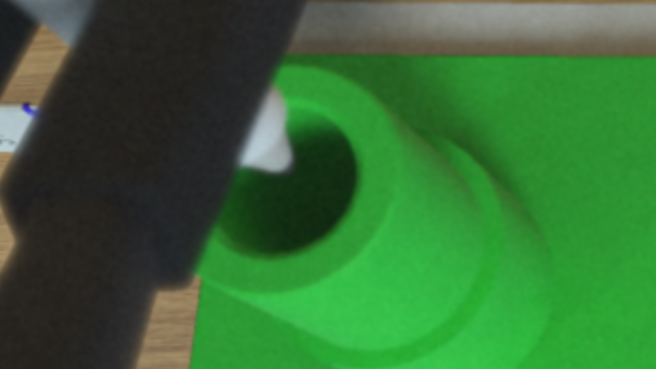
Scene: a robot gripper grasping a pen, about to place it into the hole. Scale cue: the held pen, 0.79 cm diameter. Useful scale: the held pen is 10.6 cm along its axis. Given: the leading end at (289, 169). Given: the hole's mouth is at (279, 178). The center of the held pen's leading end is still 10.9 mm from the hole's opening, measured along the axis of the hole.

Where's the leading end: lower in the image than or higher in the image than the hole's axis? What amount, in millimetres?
lower, 1.6 mm

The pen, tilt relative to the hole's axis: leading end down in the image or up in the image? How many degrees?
down, 4.7°

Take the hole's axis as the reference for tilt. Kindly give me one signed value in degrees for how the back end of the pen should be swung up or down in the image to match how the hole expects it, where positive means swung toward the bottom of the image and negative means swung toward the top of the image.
+4.7°

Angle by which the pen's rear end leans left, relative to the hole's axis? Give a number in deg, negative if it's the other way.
0.9
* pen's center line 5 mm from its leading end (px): (270, 151)
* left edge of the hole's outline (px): (203, 177)
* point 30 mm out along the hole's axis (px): (154, 93)
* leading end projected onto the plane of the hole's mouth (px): (328, 196)
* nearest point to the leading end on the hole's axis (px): (238, 150)
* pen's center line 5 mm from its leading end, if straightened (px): (270, 155)
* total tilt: 4.7°
